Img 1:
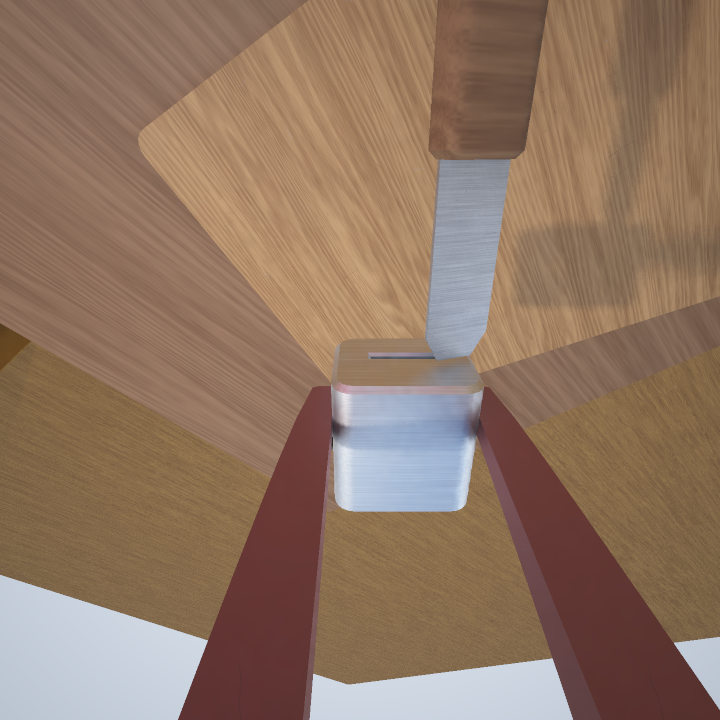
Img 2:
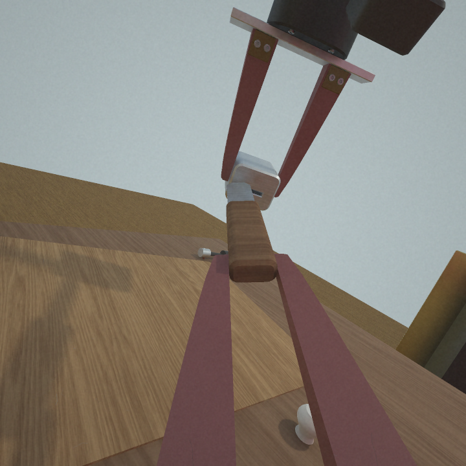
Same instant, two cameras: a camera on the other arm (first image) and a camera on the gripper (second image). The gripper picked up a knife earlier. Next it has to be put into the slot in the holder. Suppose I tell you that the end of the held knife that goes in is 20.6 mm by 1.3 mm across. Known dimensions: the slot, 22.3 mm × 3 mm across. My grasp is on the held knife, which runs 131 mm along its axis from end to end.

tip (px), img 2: [237, 182]
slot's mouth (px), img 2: [250, 191]
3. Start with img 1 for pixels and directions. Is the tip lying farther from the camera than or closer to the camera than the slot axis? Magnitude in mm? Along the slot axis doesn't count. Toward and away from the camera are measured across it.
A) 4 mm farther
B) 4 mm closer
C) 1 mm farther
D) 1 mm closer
D
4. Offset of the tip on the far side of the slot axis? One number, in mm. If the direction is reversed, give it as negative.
-1
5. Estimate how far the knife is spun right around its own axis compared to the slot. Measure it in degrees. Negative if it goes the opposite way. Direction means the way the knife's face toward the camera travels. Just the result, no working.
20
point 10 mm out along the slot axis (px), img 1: [406, 327]
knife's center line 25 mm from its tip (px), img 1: [462, 279]
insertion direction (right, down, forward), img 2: [-0.04, -0.50, 0.86]
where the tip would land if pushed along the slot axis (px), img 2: [237, 182]
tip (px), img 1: [453, 357]
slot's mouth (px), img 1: [405, 355]
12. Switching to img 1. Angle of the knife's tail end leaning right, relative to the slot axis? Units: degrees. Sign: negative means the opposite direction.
0
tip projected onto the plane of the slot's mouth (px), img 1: [453, 361]
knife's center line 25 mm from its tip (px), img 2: [239, 192]
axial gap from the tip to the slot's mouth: 1 mm
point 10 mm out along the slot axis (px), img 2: [252, 195]
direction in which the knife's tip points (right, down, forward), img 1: [0.00, 0.89, 0.45]
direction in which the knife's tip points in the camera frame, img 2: [-0.04, -0.50, 0.87]
